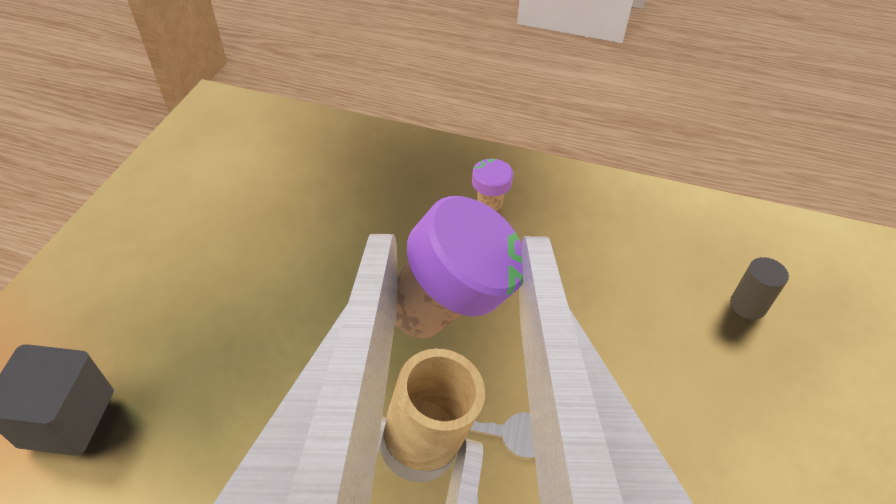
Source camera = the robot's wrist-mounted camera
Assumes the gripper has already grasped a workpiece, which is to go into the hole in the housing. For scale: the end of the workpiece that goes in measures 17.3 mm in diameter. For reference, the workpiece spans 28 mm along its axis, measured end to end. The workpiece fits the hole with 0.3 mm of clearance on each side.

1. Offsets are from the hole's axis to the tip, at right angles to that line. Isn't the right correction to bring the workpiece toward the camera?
Yes
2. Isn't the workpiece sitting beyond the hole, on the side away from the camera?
Yes
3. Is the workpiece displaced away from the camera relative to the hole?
Yes
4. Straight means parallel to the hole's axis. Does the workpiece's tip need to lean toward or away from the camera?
It needs to lean away from the camera.
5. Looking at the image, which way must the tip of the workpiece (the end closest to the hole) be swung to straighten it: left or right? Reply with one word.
right
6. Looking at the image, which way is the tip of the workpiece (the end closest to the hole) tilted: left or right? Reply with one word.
left
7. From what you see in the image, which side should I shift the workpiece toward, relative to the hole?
The right
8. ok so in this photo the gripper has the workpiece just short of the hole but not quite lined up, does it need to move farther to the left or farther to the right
farther to the right
